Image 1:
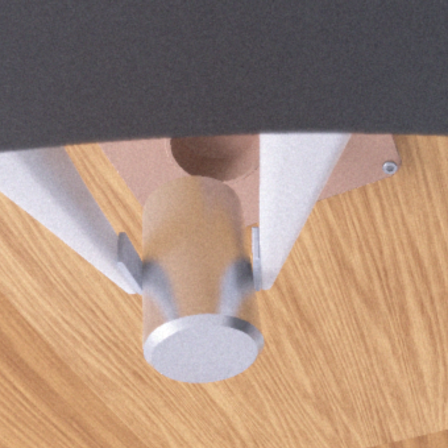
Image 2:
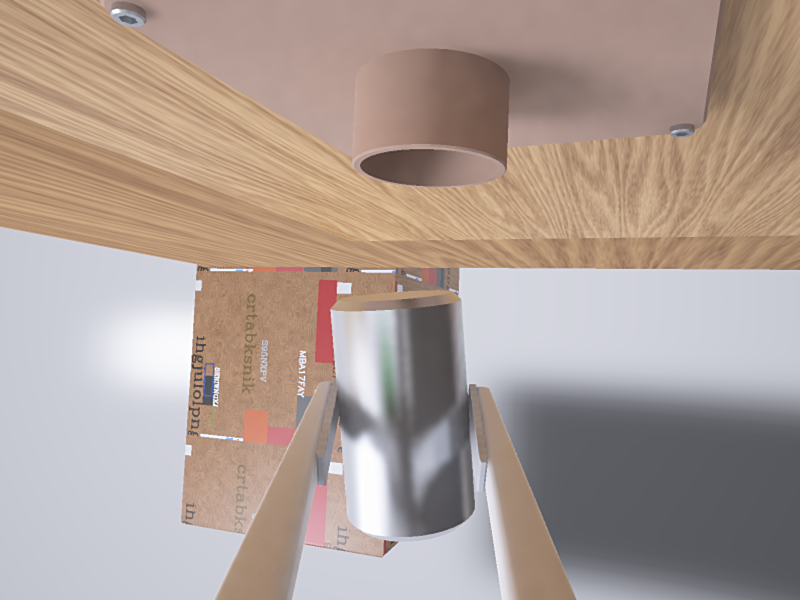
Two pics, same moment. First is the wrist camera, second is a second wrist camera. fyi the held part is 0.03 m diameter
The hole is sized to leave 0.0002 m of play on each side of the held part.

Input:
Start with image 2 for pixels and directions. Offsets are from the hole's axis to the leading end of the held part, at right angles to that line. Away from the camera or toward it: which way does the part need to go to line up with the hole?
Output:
toward

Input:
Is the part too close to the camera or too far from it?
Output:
Too far

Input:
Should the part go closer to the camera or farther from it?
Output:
Closer

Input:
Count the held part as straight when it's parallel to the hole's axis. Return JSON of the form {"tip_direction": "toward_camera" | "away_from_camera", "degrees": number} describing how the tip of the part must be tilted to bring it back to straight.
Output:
{"tip_direction": "away_from_camera", "degrees": 8}

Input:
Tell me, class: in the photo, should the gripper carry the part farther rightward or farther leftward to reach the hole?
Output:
It should carry it farther rightward.

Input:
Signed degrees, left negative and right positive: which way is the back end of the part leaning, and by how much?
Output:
+7°
